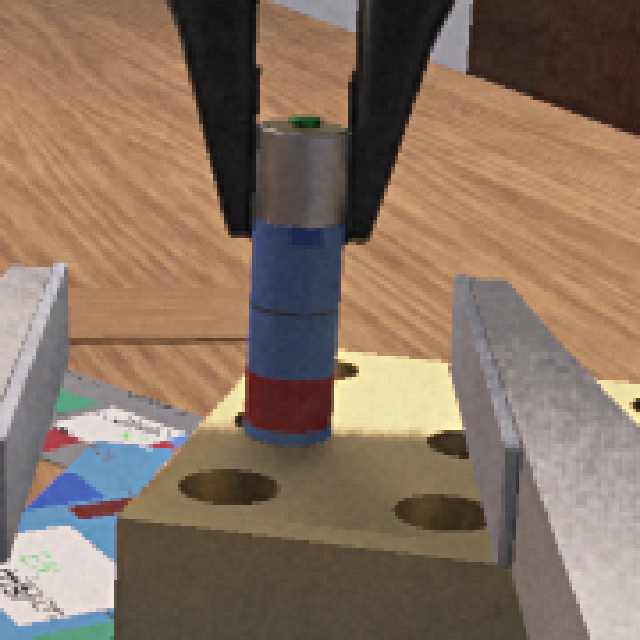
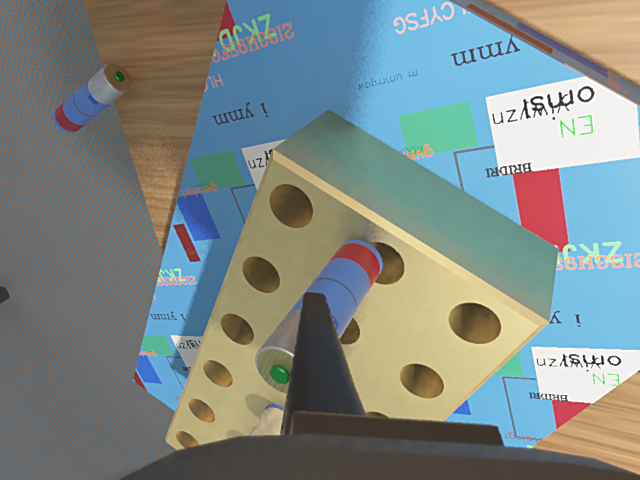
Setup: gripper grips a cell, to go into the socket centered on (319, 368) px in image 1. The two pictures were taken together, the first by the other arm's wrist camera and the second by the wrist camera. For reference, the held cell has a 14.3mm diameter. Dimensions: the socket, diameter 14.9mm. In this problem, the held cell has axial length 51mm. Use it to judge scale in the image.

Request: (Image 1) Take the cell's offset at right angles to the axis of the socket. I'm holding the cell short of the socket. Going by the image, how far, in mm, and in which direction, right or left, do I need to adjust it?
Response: 4.7 mm, right

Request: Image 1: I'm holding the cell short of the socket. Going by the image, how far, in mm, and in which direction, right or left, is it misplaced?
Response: 4.7 mm, left

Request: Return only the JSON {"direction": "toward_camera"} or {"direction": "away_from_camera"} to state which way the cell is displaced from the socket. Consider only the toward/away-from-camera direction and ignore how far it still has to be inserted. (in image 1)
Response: {"direction": "toward_camera"}

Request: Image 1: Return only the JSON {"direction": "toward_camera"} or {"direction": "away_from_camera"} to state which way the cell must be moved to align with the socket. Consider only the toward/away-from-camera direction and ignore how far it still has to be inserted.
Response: {"direction": "away_from_camera"}

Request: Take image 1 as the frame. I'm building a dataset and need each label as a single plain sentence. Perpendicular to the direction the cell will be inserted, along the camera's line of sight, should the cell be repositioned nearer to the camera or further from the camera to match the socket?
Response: It should be repositioned further from the camera.
